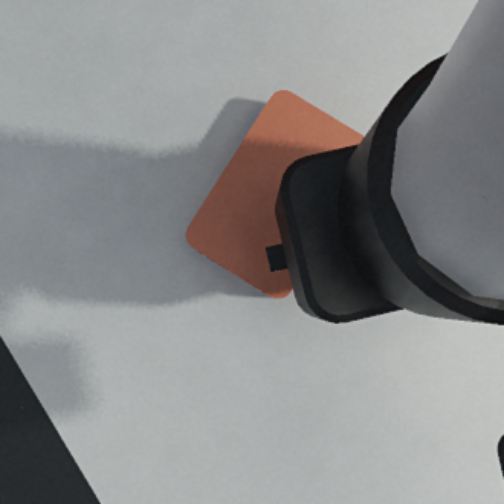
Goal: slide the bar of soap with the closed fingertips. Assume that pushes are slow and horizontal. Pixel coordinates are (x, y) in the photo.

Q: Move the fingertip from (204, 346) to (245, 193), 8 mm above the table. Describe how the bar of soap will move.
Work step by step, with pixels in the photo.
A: In the photo, it goes mostly up.
The center of mass is at (279, 196).
The push's line passes left of the center of mass.
Pushing up, left of the center of mass, turns it clockwise.
Answer: It slides, and turns clockwise by about 15° (seen from above).
